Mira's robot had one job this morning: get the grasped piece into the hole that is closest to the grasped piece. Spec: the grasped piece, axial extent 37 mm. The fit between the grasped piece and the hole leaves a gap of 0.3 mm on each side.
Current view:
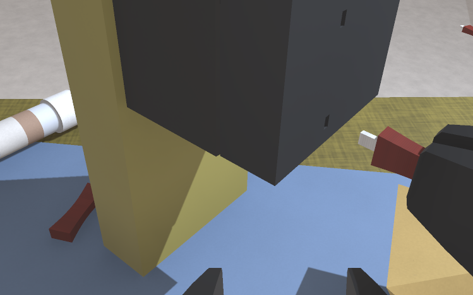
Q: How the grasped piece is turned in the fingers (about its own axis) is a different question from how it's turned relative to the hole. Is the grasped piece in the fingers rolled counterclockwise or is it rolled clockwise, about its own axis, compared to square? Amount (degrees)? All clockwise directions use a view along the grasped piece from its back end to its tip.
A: Hard to tell from this view: probably between 10 degrees clockwise and 25 degrees counterclockwise. A closer look or another angle would help.
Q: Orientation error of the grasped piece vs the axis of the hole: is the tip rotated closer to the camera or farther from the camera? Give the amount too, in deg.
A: 1 degree farther
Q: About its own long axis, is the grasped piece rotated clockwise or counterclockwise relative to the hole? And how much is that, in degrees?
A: Unclear from this view: somewhere between 19 degrees clockwise and 16 degrees counterclockwise. A closer look or another angle would help.
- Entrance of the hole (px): (326, 122)
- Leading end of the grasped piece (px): (360, 136)
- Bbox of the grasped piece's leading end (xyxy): [357, 130, 363, 143]
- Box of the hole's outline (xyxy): [323, 114, 329, 129]
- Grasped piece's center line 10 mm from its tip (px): (393, 152)
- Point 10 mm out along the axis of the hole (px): (357, 135)
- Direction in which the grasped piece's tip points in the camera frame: [-0.80, -0.39, 0.47]
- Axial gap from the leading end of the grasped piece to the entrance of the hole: 1.08 cm
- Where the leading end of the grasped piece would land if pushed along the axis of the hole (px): (326, 122)
